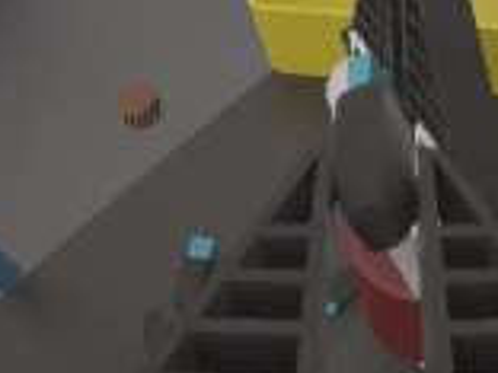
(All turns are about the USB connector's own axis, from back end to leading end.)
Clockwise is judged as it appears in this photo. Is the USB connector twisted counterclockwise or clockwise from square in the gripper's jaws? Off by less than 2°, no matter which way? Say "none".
Counterclockwise

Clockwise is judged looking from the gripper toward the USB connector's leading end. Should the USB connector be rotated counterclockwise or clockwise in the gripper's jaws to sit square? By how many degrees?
27° clockwise
